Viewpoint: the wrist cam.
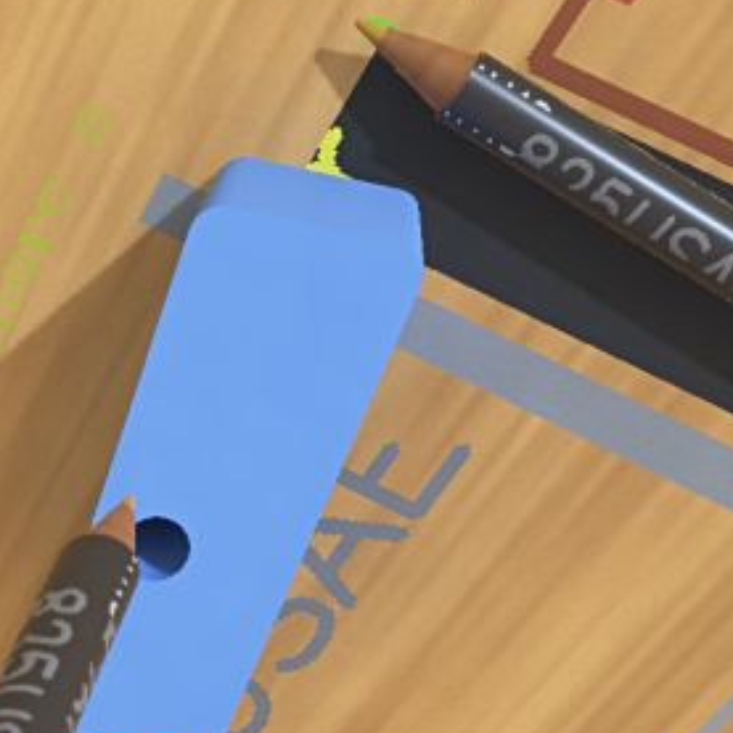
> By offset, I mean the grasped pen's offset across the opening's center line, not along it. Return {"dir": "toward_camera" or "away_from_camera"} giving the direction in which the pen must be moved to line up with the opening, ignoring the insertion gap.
{"dir": "away_from_camera"}

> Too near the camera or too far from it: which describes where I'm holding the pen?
Too near the camera.

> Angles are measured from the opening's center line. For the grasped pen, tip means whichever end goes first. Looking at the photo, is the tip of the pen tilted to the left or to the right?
To the right.

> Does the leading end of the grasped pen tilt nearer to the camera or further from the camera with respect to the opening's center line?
nearer

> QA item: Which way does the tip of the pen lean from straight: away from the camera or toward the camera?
The tip leans 9° toward the camera.
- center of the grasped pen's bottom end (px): (131, 498)
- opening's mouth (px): (155, 549)
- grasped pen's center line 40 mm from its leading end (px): (45, 681)
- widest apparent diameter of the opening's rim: 70 px
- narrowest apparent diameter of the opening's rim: 64 px
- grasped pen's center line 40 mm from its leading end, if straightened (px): (78, 633)
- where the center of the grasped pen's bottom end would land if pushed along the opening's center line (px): (175, 384)
